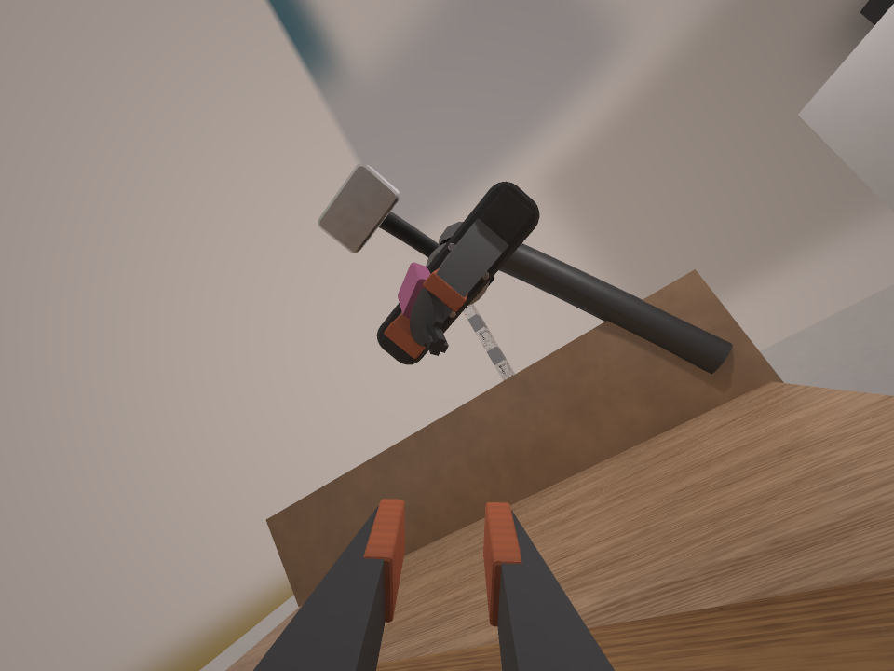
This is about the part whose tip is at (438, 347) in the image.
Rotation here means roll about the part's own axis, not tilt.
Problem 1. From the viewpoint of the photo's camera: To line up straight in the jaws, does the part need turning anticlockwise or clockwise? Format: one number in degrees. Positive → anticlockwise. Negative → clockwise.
-15
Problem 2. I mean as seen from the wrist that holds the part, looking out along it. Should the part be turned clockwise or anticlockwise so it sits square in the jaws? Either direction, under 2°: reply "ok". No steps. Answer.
anticlockwise
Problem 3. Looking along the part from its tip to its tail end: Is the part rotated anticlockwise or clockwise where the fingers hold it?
anticlockwise
